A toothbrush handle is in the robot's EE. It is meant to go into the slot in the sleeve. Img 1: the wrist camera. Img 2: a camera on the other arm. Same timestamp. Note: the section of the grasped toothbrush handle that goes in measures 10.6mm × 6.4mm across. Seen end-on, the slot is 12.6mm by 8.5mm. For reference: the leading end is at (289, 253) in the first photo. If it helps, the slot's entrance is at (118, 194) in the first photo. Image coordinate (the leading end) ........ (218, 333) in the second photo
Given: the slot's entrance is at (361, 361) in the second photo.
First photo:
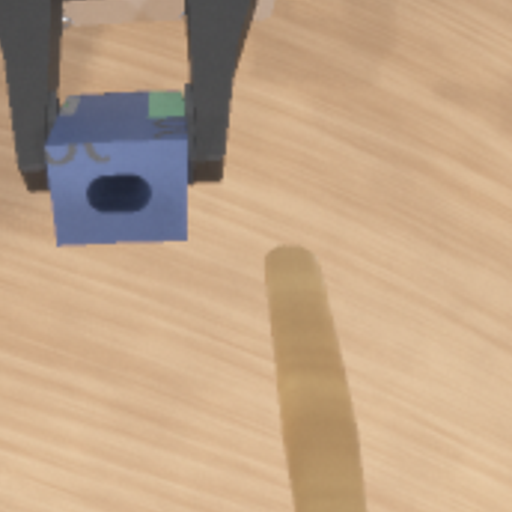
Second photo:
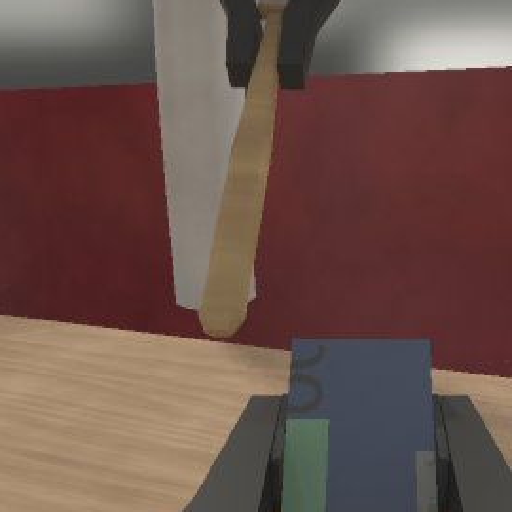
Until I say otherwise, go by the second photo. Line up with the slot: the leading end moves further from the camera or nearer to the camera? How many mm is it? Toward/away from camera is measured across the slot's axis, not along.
Nearer, 12.6 mm

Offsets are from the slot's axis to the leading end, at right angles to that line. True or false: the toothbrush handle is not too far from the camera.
False

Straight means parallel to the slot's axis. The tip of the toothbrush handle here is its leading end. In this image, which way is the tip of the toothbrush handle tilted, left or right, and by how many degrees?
Left, 2.9 degrees

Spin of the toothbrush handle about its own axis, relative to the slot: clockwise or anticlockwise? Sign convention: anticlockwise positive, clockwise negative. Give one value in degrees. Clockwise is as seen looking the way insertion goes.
0.0

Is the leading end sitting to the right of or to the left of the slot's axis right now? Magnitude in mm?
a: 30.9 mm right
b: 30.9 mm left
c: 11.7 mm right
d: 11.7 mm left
b

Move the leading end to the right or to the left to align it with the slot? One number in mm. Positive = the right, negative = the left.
+30.9
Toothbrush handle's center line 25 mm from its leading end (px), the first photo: (302, 324)
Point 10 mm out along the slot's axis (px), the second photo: (362, 317)
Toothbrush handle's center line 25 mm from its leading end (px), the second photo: (235, 238)
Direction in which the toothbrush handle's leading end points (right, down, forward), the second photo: [-0.06, 0.85, -0.52]
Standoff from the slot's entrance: 9.9 mm
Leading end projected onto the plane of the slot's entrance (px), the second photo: (213, 375)
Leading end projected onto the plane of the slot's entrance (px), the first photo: (282, 231)

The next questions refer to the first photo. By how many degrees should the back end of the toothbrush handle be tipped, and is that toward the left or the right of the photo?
2.9°, toward the right.

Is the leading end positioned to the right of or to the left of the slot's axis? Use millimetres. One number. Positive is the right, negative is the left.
+31.2
